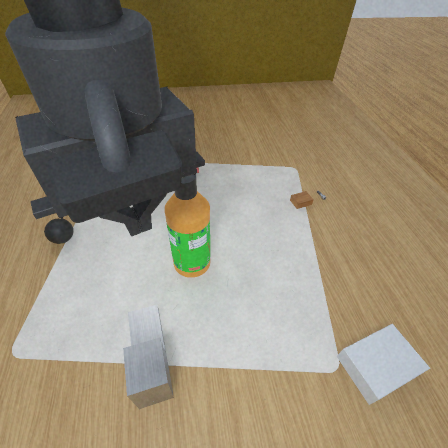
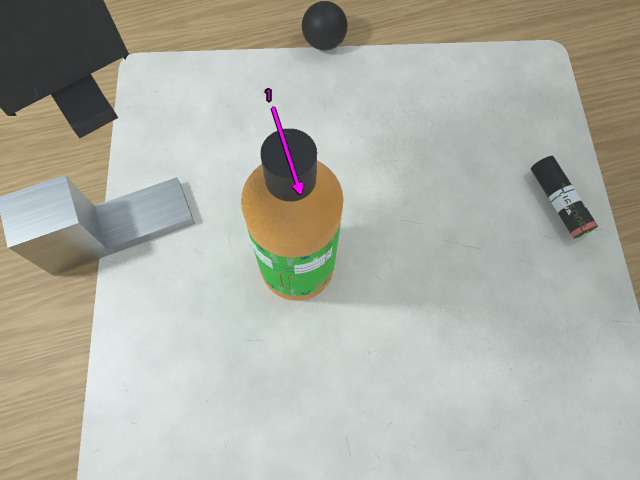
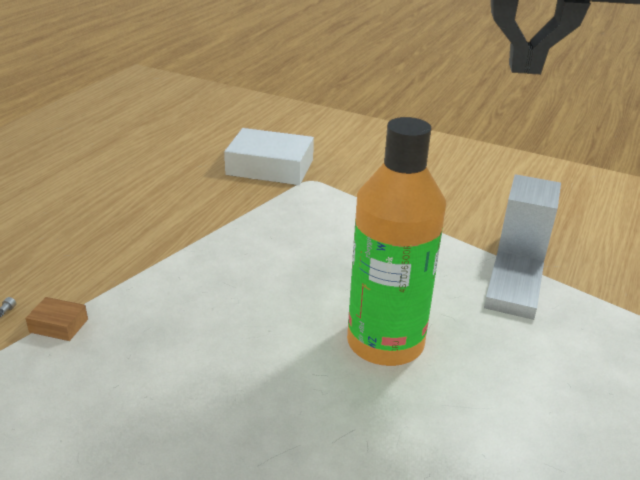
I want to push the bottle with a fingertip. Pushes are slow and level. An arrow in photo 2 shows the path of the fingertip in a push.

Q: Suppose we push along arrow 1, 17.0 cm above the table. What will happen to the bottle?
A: It starts to tip over.
